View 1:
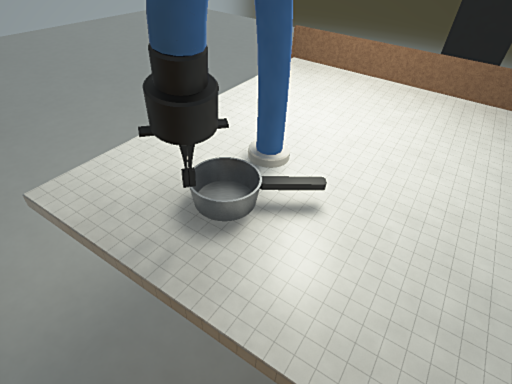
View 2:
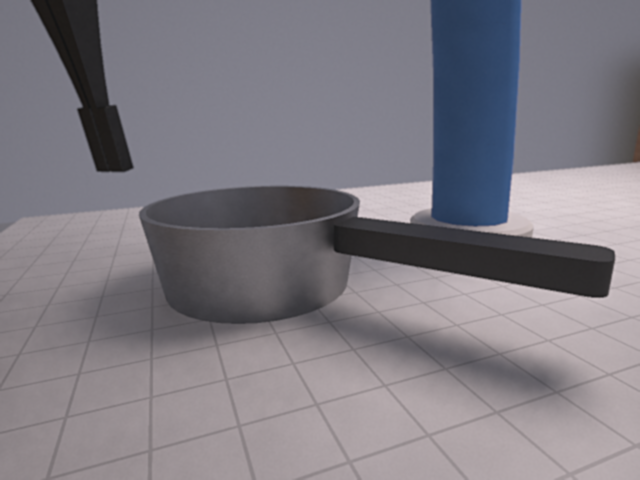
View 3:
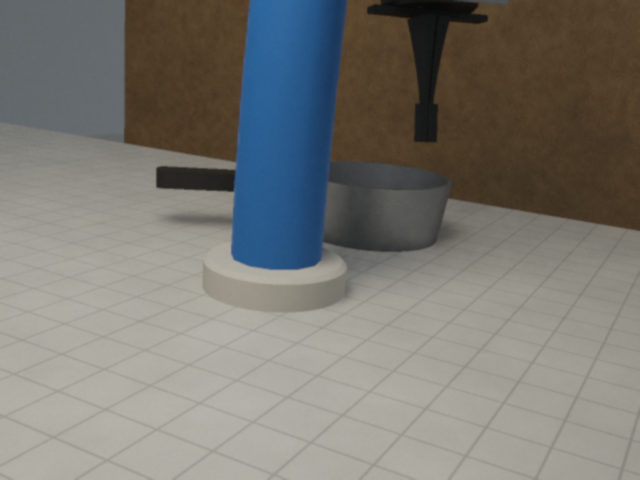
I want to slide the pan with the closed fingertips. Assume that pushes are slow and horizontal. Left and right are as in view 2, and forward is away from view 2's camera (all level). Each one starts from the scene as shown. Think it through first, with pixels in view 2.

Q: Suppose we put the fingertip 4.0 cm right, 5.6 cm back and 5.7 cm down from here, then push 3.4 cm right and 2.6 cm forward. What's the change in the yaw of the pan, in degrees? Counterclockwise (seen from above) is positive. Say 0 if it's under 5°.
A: Center of mass: (268, 254)
Path: (164, 310) to (249, 286)
Looking along the push, its line passes 2.8 cm right of the center of mass.
Pushing on the right turns it counterclockwise.
Answer: 9

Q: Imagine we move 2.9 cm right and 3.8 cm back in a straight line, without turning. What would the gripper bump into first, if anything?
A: Path of the gripper's tip: (115, 170) to (138, 178)
Height above the table: 7.2 cm to 7.2 cm
Nothing is in the way.
Answer: Nothing

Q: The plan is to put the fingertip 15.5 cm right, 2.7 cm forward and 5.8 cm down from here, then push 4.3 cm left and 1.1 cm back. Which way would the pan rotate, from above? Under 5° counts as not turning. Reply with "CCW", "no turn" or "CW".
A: Center of mass: (268, 254)
Path: (389, 250) to (323, 257)
Looking along the push, its line passes 0.1 cm left of the center of mass.
That leaves almost no lever to turn it.
Answer: no turn

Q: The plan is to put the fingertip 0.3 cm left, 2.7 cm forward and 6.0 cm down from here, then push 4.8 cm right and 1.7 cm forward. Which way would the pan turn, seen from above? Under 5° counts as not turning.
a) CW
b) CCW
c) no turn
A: Center of mass: (268, 254)
Path: (146, 257) to (227, 248)
Looking along the push, its line passes 4.5 cm left of the center of mass.
Pushing on the left turns it clockwise.
Answer: a

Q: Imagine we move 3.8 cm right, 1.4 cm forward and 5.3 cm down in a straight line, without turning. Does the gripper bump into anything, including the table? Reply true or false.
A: Path of the gripper's tip: (115, 170) to (202, 252)
Height above the table: 7.2 cm to 2.0 cm
After 2.8 cm, a finger hits the pan at (142, 208).
Answer: true
